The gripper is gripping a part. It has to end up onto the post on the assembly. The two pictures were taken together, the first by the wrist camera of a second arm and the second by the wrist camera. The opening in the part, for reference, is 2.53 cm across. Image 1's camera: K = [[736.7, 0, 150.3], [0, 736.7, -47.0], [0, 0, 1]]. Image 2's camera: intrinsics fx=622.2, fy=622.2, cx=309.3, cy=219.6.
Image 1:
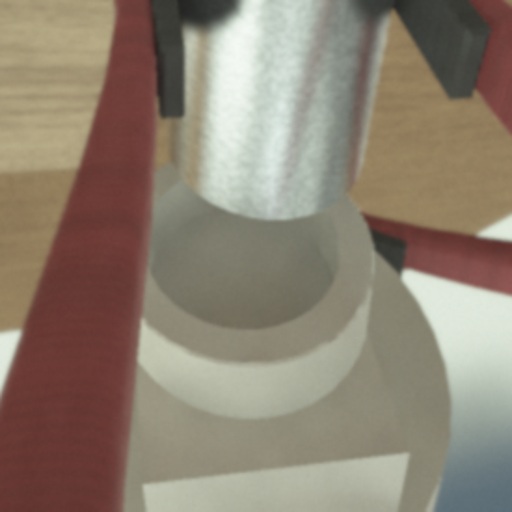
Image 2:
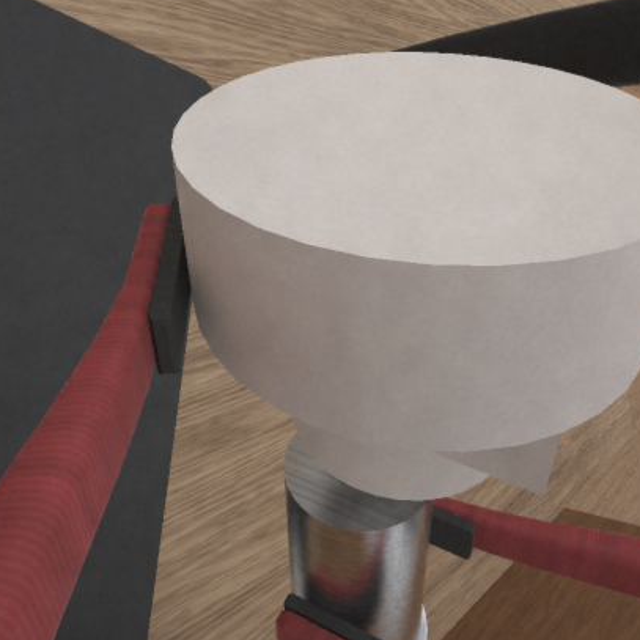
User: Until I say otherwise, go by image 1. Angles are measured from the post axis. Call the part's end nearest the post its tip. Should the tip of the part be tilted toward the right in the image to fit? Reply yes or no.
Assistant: yes

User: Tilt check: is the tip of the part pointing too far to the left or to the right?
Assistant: left

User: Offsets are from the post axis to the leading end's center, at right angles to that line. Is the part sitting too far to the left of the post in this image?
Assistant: Yes

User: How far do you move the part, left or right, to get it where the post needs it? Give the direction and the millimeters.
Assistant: 1.9 mm right

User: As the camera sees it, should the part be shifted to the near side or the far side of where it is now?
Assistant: the far side

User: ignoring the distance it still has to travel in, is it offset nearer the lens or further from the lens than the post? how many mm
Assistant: nearer the lens, 5.9 mm

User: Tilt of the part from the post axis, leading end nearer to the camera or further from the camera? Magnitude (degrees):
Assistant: 1° further
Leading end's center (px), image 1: (240, 238)
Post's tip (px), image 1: (263, 139)
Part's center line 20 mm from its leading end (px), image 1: (241, 331)
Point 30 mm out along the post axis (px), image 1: (250, 283)
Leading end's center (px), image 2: (399, 404)
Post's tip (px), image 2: (359, 463)
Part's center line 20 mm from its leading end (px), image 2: (408, 302)
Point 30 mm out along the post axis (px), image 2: (362, 313)
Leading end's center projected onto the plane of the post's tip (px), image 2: (396, 460)
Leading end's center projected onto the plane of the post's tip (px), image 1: (245, 173)
